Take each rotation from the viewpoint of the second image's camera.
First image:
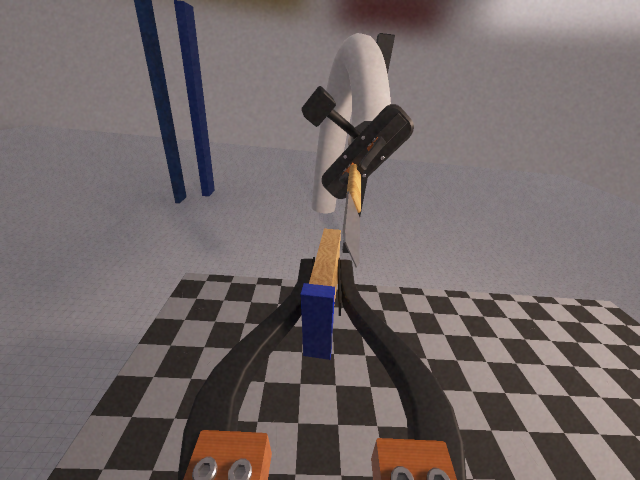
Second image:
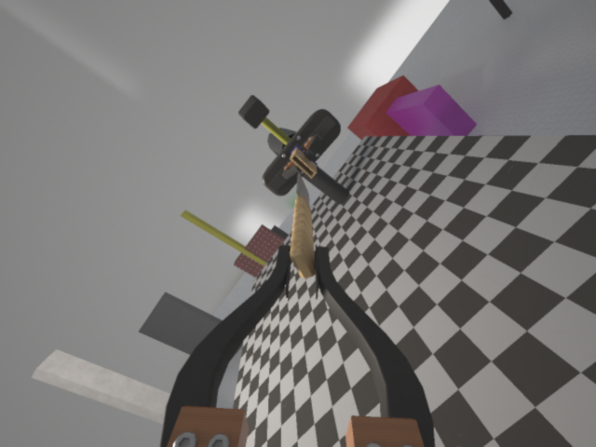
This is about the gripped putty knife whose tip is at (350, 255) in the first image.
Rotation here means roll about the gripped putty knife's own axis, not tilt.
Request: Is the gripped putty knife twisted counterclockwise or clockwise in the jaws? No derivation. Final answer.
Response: counterclockwise
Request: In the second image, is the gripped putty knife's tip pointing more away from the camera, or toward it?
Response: away
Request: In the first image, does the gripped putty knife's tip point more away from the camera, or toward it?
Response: toward
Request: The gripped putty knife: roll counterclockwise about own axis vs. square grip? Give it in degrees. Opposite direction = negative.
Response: 25.1
